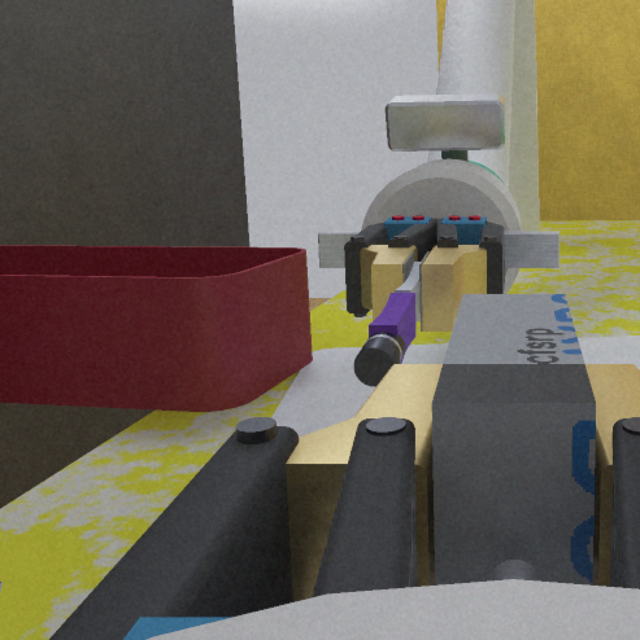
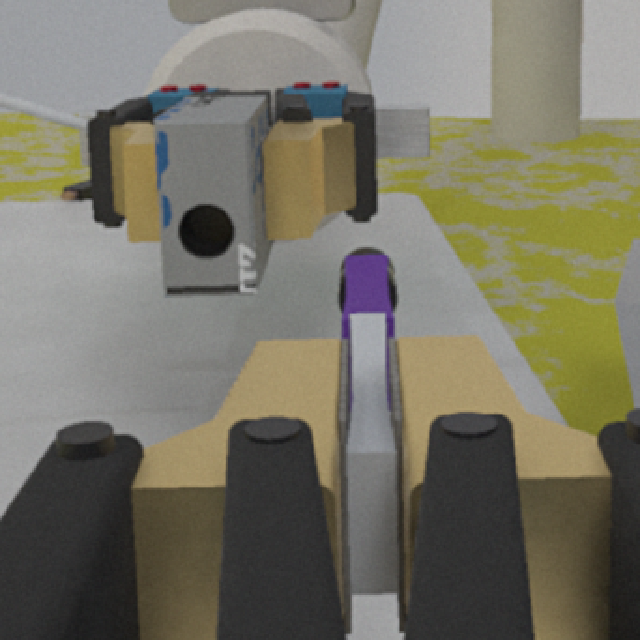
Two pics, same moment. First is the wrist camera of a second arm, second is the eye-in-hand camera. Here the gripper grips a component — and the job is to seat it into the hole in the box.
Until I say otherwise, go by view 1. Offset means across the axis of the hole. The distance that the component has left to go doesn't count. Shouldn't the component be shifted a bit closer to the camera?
Yes

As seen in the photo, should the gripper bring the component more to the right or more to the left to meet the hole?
It should bring it more to the right.

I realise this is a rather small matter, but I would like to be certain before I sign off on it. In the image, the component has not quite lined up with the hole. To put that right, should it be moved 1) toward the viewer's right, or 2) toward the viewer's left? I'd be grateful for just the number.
1
